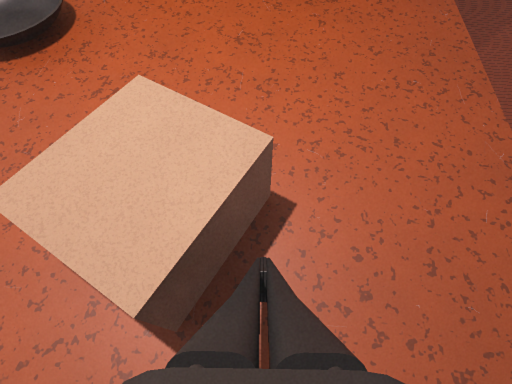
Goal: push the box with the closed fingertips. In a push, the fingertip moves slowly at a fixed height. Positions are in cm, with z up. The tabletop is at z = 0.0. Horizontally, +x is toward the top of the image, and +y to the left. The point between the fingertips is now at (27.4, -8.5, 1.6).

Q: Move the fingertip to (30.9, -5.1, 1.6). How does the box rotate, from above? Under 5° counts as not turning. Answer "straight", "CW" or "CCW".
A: CCW

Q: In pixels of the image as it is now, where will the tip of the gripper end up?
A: (211, 218)
